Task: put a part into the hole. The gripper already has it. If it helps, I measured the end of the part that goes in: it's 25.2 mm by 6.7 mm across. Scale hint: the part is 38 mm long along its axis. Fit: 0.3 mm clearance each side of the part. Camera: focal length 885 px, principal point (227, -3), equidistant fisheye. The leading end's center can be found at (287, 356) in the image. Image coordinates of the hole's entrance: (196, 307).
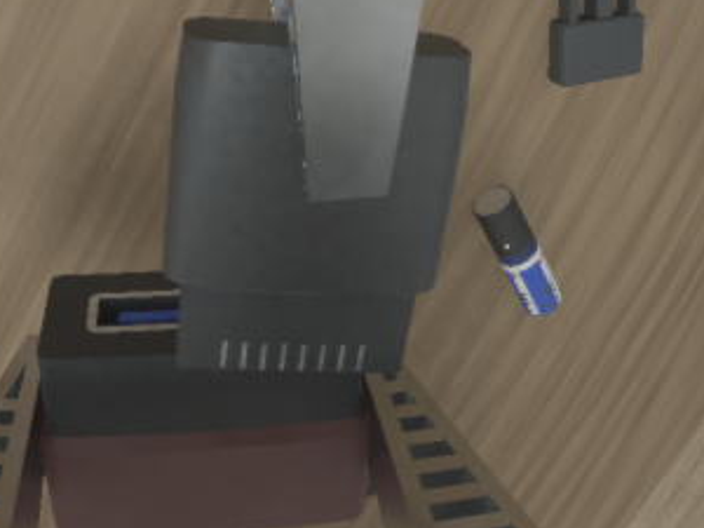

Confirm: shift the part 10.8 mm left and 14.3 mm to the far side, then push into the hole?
Not yet. Tilt the part's back end 7 degrees left, pivoting on its leading end. Roll it 2 degrees counterclockwise, as seen from its back end. Then make that move, and guide it straight in.
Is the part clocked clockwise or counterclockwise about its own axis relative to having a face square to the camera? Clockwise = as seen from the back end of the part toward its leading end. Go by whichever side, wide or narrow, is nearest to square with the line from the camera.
counterclockwise
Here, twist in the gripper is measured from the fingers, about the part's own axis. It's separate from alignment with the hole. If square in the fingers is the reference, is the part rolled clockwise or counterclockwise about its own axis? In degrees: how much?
clockwise, 1 degree
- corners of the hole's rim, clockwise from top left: (98, 298), (291, 286), (300, 314), (95, 327)
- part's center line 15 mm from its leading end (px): (302, 242)
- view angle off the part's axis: 56 degrees
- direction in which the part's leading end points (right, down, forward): [-0.08, 0.98, 0.19]
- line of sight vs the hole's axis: 59 degrees
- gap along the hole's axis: 1.6 mm
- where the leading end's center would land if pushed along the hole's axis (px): (287, 367)
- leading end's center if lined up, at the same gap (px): (196, 297)
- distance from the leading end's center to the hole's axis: 17.9 mm
